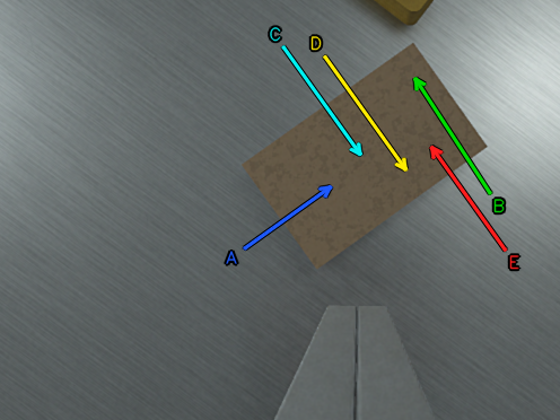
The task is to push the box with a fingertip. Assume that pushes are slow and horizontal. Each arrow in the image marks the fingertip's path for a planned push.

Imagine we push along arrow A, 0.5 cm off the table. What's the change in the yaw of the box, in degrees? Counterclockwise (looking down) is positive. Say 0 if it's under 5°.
0
